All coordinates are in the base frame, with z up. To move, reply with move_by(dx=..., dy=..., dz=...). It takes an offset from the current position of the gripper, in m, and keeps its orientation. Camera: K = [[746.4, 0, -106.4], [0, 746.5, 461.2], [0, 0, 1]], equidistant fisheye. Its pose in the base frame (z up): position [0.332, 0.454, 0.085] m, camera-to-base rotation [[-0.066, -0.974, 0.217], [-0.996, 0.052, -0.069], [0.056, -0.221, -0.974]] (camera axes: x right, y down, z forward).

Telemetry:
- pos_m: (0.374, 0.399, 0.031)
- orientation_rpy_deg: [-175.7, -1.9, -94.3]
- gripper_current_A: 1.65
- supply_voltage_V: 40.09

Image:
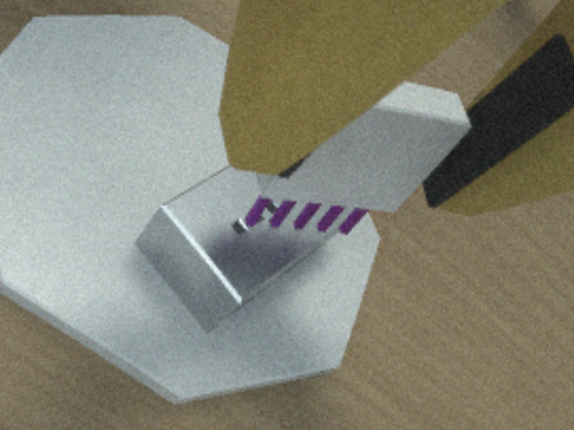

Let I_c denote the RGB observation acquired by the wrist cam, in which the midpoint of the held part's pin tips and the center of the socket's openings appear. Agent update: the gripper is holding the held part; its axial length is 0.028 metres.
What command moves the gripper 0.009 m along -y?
move_by(dx=0.000, dy=-0.009, dz=0.000)
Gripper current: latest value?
1.65 A
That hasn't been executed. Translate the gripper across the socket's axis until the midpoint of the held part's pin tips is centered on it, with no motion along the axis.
move_by(dx=0.004, dy=0.002, dz=0.000)
